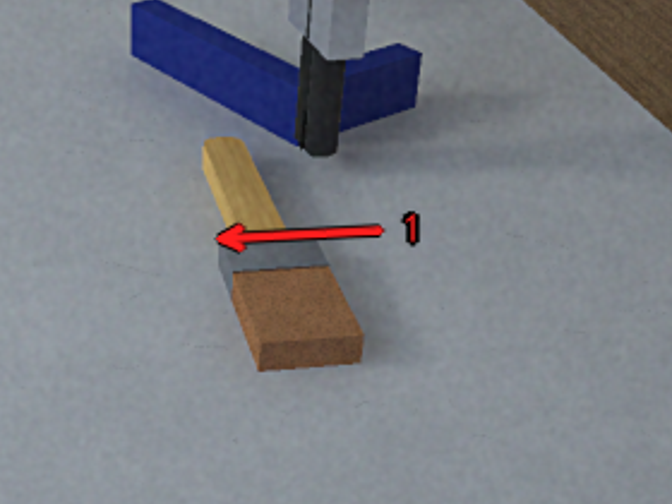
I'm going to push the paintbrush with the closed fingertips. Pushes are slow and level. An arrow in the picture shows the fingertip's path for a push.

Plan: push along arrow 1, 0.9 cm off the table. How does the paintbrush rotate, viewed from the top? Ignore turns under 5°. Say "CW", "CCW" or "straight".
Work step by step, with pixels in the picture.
The push goes from [378, 230] to [221, 238].
In the picture, it goes mostly left.
The center of mass is at [266, 251]. Projected to the push's height, it's at [266, 246].
The push's line passes above the center of mass.
Pushing left, above the center of mass, turns it counterclockwise.
Answer: CCW
